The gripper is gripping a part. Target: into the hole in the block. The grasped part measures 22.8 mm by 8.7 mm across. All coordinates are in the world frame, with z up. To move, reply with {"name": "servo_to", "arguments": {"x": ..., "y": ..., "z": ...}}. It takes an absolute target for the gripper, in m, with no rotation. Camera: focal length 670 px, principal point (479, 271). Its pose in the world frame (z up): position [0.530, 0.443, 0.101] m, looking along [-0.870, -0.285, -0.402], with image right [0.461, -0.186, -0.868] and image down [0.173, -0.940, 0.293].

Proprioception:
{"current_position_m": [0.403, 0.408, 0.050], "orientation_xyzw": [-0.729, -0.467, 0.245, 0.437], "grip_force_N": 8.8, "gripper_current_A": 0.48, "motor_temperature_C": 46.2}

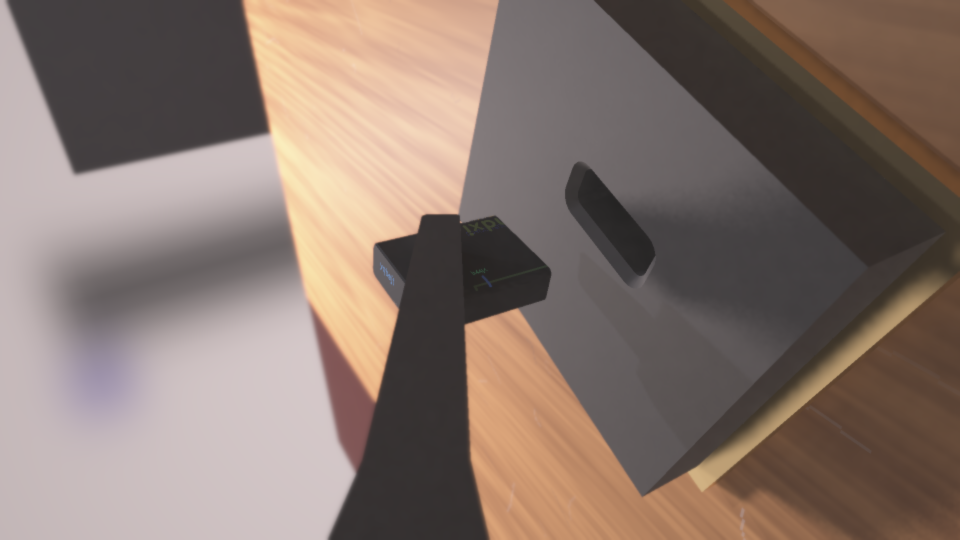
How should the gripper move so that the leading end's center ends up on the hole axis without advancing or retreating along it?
{"name": "servo_to", "arguments": {"x": 0.418, "y": 0.413, "z": 0.050}}
